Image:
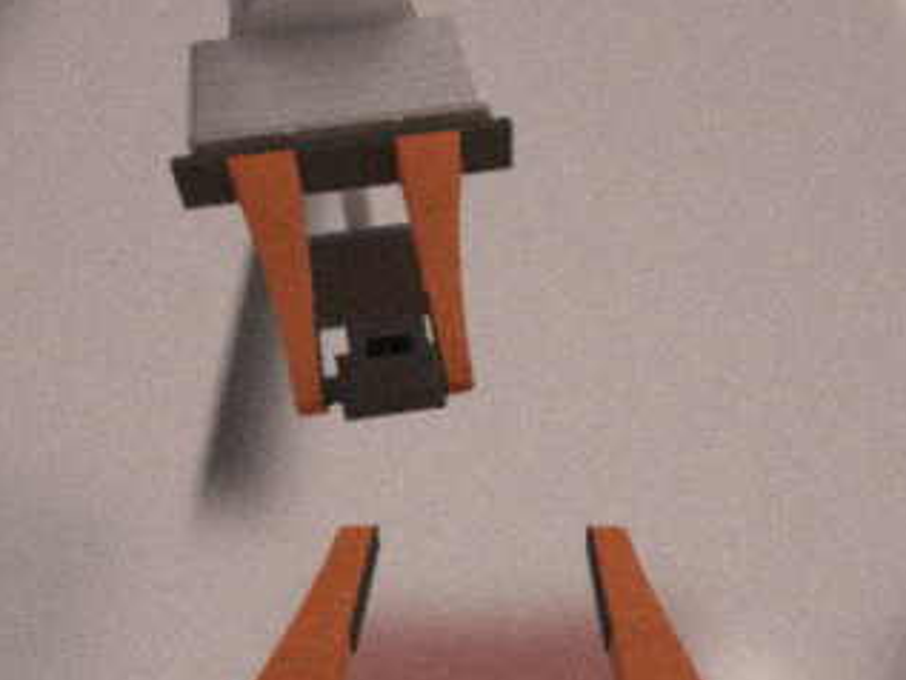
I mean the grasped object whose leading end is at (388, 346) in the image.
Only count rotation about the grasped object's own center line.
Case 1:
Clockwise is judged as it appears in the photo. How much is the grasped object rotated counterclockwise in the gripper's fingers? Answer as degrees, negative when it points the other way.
0.0
